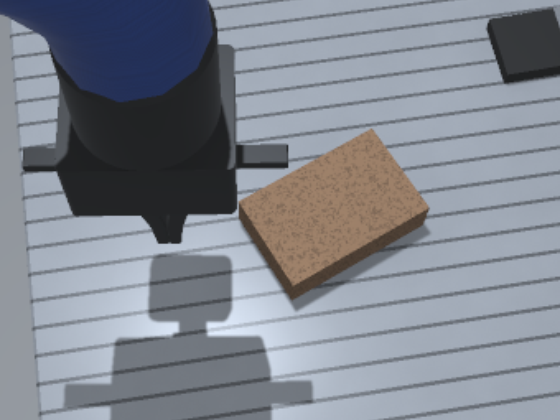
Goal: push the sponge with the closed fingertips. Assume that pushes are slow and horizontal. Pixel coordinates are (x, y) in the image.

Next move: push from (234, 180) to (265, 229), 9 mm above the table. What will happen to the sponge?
It slides, and turns counterclockwise by about 20° (seen from above).
